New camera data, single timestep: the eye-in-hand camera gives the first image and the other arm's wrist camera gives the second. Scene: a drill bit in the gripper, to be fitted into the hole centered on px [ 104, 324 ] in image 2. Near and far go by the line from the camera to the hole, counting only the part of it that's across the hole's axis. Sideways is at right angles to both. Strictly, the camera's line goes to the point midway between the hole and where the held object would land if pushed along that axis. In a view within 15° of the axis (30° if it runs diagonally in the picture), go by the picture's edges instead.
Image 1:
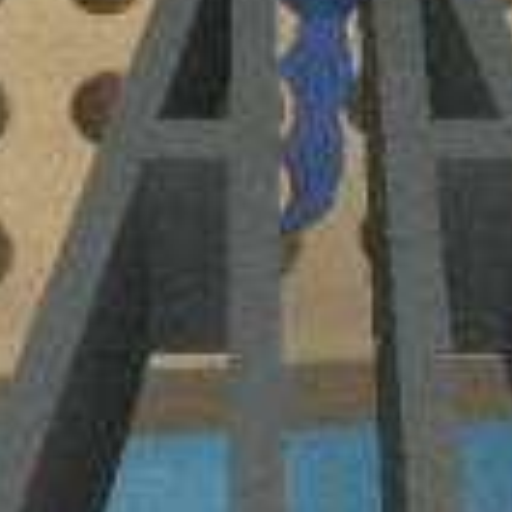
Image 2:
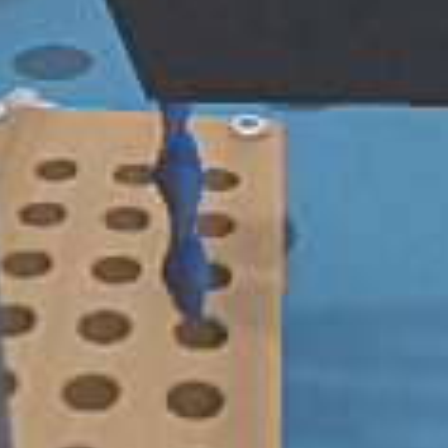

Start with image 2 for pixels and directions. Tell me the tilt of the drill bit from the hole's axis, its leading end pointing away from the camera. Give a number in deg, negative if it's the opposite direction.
9.3
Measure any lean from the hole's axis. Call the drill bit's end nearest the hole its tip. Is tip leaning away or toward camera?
away
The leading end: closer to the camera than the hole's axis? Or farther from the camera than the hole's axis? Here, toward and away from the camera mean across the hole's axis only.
farther
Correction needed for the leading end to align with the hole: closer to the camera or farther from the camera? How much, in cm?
closer, 0.30 cm
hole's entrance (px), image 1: (247, 105)
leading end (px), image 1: (305, 212)
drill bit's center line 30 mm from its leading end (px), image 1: (313, 51)
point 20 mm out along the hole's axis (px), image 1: (290, 8)
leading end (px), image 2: (186, 304)
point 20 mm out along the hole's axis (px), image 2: (105, 182)
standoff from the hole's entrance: 0.08 cm
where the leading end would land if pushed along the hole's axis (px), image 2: (186, 310)
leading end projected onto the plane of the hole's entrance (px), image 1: (303, 215)
